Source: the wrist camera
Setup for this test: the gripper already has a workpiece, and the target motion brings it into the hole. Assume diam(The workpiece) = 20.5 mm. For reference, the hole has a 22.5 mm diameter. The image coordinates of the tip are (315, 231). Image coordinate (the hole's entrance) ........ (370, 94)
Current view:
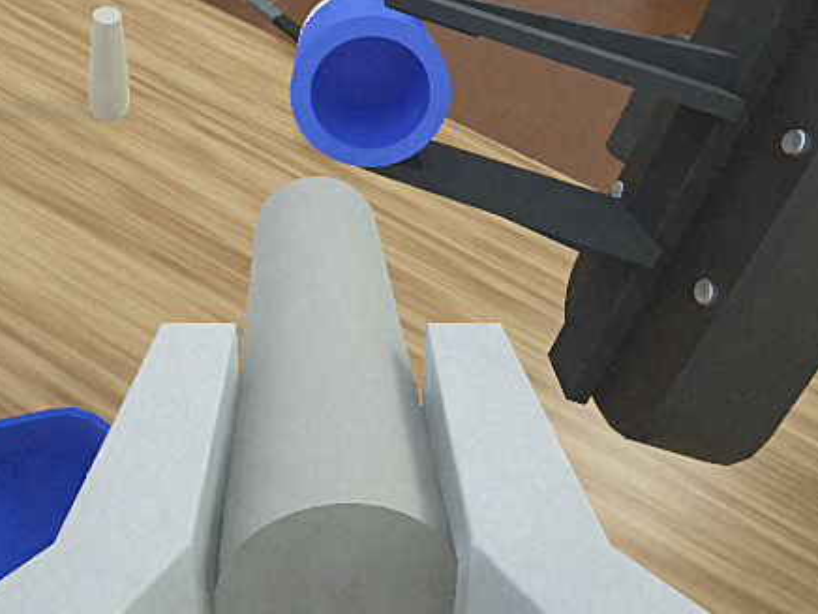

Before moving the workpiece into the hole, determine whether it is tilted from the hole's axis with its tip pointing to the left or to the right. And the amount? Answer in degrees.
left, 3 degrees
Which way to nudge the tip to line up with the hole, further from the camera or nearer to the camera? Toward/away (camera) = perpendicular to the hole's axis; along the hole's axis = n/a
nearer
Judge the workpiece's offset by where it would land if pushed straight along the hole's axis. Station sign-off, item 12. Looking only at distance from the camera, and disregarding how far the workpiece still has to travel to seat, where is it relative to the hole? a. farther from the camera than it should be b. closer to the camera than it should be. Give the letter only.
a
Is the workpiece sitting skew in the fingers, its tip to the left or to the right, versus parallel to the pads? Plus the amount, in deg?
left, 3 degrees
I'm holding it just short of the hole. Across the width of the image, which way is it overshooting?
To the left.
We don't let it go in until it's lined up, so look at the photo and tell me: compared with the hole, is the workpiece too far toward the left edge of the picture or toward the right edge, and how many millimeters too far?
Toward the left edge, 11 mm
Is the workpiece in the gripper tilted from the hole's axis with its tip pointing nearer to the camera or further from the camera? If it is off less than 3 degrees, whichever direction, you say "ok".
ok
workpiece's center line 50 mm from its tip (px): (334, 509)
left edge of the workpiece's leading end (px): (255, 235)
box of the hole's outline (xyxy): [310, 36, 430, 149]
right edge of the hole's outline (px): (430, 91)
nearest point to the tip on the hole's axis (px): (376, 129)
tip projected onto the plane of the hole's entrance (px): (317, 185)
